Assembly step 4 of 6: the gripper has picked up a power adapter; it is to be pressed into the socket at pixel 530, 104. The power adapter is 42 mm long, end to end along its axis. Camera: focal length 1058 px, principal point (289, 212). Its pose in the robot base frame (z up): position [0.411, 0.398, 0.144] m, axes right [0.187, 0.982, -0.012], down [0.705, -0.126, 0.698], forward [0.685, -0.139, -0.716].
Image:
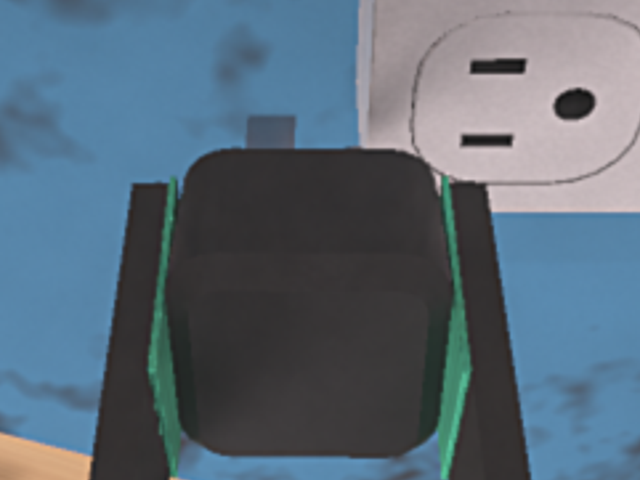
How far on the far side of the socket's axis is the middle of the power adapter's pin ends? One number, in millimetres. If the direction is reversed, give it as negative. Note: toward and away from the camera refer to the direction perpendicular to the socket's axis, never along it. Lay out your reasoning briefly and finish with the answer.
Leading end at (310, 157), socket at (530, 104)
Gap along the axis ≈ 3.1 mm
Pushed straight in, it lands at (310, 142)
Its miss has a component of 10.2 px away from the camera
Scale that way ≈ 5.61 px/mm
Offset = 10.2 / 5.61 = 1.8 mm
Answer: 1.8

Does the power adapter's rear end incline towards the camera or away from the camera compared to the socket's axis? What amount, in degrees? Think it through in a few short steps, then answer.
Leading end at (310, 157)
30 mm back along its center line: (308, 306)
If it were straight, that would be at (310, 327)
The difference has a component of 20.1 px towards the camera
At about 5.68 px/mm, that's 20.1 / 5.68 = 3.5 mm
Its rear end leans asin(3.5 / 30) = 7° that way, so its leading end points away from the camera
Answer: Towards, 7°

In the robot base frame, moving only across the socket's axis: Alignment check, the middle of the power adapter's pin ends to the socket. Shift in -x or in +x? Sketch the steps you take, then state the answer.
Move right ≈ 30.2 mm, along [0.01, 1.00, 0.00]
Move away from the camera ≈ -1.8 mm, along [1.00, -0.01, 0.00]
x: 30.2 × 0.01 + -1.8 × 1.0 = -1.5 mm
Answer: -x

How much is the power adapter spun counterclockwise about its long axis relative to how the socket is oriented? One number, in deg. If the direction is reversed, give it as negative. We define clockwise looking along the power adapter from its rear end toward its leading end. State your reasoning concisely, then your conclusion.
Across its leading end, its midline runs from (250, 157) to (370, 157)
Matched to the socket, that would run from (250, 157) to (370, 157)
So it's rolled about 0°
Answer: 0

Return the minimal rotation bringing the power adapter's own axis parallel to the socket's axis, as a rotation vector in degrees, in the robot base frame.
[1, 7, 0]

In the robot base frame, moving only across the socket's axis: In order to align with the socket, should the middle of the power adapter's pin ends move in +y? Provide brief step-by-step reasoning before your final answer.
Move right ≈ 30.2 mm, along [0.01, 1.00, 0.00]
Move away from the camera ≈ -1.8 mm, along [1.00, -0.01, 0.00]
y: 30.2 × 1.0 + -1.8 × -0.01 = 30.2 mm
Answer: Yes

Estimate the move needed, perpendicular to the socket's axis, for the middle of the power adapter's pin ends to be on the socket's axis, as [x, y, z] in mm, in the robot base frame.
[-1.4, 30.3, 0.0]

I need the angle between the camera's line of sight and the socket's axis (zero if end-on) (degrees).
40°

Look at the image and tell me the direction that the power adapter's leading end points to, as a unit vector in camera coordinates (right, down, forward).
[0.02, -0.61, 0.79]

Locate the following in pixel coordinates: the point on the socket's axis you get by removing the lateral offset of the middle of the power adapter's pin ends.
(534, 119)
